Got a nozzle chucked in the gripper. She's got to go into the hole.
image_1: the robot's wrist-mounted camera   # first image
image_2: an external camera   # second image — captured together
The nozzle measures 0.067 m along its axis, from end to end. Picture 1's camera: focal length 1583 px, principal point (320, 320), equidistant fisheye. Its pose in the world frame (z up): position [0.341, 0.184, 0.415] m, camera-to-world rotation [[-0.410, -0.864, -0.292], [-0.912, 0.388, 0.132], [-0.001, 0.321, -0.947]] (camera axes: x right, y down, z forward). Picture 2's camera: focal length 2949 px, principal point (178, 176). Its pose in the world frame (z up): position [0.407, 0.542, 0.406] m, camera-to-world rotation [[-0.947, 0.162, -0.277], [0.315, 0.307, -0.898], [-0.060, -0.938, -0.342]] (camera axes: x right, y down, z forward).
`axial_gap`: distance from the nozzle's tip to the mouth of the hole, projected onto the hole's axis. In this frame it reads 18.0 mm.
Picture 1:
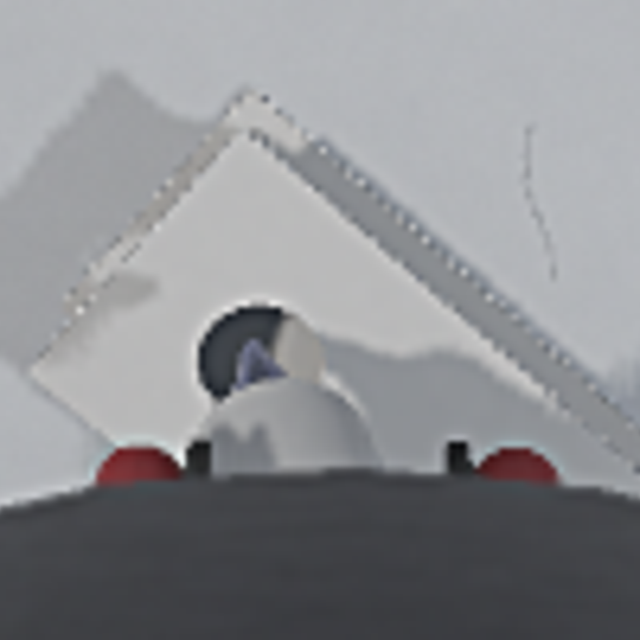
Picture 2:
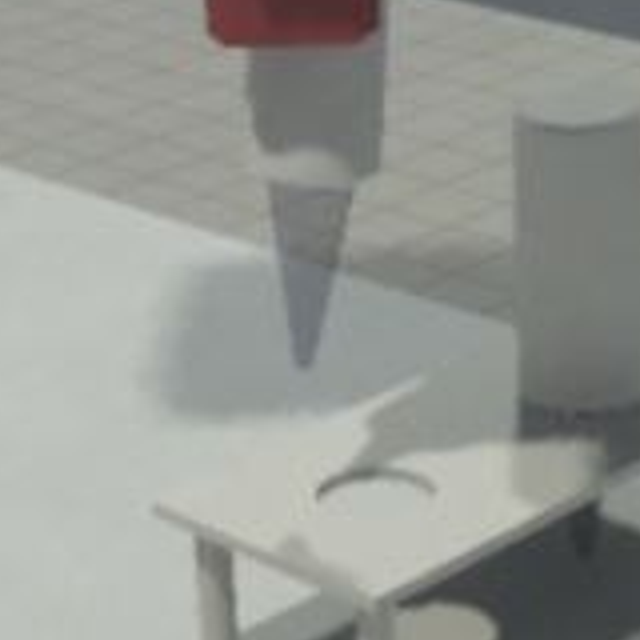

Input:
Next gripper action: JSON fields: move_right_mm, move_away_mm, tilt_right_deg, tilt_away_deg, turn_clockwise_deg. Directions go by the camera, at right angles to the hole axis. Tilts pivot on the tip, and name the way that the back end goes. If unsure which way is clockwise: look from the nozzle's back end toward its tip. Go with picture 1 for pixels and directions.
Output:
{"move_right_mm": 1.1, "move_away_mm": 8.5, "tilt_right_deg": -9, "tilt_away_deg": -3, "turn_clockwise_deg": 0}
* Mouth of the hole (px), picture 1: (260, 366)
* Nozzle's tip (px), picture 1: (252, 349)
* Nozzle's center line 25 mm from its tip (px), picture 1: (280, 457)
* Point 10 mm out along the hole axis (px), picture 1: (257, 396)
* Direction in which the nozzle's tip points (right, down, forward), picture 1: [-0.14, -0.39, 0.91]
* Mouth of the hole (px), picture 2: (375, 493)
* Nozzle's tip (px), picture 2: (303, 366)
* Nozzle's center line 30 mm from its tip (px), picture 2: (312, 137)
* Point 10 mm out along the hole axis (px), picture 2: (373, 422)
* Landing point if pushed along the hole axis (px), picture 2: (309, 493)
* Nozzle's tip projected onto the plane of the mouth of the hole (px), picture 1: (259, 298)
